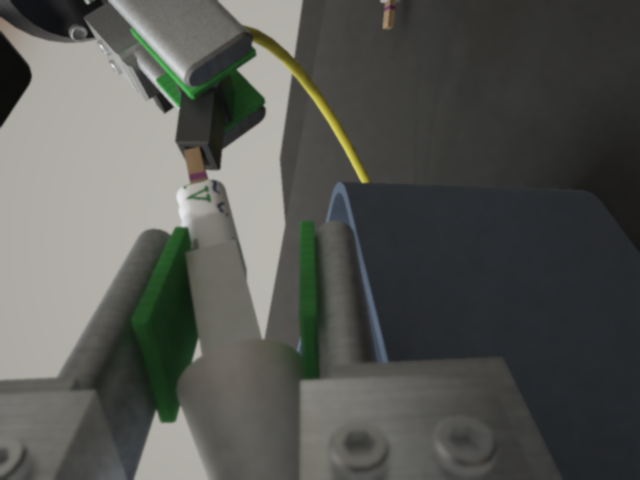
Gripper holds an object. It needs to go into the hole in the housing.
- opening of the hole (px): (198, 157)
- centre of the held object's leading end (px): (196, 164)
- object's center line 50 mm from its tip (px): (242, 380)
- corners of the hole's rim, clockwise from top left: (186, 147), (201, 147), (210, 167), (195, 166)
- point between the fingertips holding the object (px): (250, 270)
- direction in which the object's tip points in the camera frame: [-0.29, -0.69, 0.67]
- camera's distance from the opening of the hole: 11.8 cm
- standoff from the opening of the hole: 6.7 mm
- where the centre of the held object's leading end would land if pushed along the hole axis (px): (199, 135)
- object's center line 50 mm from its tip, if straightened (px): (166, 428)
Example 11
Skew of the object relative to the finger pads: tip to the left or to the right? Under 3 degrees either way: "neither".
left
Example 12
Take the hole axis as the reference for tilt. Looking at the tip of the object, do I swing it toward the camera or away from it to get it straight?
Toward
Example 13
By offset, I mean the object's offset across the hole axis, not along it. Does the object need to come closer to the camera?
No.
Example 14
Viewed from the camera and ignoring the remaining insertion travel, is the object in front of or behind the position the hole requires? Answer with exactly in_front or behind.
in_front
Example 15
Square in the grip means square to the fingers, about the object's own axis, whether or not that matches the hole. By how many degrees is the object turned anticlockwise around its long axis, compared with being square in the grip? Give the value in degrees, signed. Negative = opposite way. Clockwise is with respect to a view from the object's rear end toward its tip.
2
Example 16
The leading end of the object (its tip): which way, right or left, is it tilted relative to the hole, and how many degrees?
Left, 11°
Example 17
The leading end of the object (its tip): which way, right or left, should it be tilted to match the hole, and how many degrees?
Right, 11°
